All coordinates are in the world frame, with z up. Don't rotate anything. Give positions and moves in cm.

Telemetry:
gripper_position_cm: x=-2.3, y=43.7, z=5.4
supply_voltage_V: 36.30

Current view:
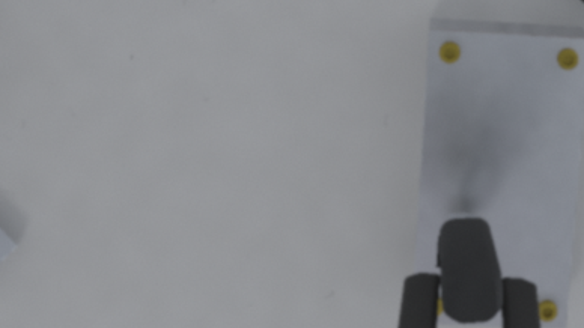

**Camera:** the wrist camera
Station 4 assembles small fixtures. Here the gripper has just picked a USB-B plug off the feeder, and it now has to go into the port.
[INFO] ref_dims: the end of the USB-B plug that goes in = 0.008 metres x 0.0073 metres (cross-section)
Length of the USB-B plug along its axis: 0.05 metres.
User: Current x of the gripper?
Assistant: -2.3 cm
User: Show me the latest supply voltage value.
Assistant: 36.30 V
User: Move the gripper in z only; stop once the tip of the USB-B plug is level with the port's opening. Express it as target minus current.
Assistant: x=0.0, y=0.0, z=-0.6
